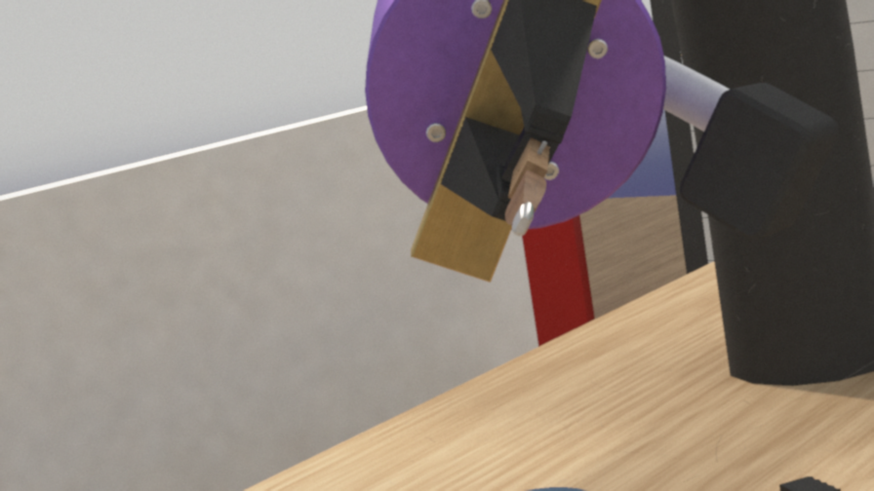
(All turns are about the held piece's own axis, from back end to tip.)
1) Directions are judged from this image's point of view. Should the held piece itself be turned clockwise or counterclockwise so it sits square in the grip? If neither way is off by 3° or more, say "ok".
Counterclockwise
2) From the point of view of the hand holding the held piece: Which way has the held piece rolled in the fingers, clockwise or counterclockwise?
Counterclockwise
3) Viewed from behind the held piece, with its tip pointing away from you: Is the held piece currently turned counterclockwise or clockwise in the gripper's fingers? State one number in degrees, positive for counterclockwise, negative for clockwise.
6
